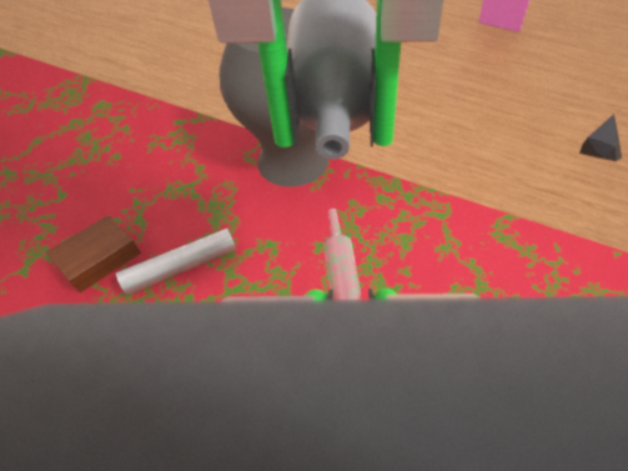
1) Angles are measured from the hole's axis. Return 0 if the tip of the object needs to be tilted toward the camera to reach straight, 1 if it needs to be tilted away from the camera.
0

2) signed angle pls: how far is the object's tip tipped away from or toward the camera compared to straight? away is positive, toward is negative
+6°

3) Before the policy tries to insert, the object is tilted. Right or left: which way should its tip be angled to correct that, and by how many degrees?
Right, 7 degrees

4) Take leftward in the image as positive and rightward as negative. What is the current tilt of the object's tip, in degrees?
7°

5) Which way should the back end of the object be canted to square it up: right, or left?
It should be canted left.

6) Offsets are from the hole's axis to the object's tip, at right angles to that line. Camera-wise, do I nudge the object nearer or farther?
nearer

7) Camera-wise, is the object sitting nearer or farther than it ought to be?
farther

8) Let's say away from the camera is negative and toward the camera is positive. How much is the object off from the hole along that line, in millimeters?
-5.8 mm
